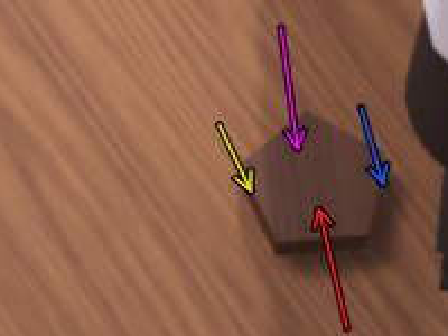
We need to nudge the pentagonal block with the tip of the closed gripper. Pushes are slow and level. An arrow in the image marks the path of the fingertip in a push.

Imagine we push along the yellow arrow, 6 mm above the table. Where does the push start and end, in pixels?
From (219, 124) to (250, 190)

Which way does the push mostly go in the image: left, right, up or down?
down

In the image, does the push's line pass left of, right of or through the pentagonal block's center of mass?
Left of it

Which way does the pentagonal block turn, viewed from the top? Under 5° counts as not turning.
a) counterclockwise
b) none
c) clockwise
a
